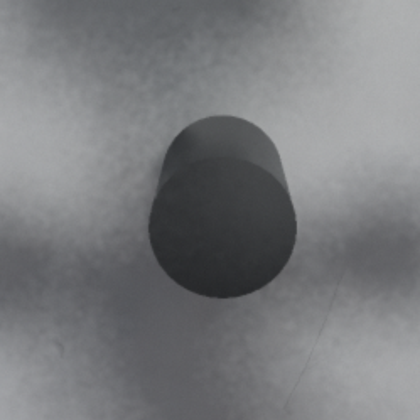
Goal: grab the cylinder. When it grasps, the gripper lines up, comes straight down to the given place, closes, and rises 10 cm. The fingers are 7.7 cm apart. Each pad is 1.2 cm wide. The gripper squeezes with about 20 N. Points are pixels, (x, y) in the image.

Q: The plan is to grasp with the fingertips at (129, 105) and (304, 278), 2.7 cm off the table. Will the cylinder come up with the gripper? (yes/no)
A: yes
